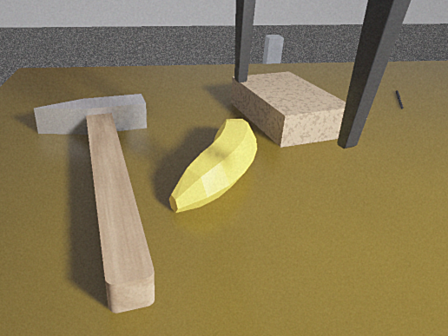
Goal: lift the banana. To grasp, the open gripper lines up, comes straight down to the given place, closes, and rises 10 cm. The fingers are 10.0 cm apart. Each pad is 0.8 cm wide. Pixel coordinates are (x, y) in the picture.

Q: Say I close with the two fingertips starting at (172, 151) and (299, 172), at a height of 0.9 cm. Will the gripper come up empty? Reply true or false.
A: false
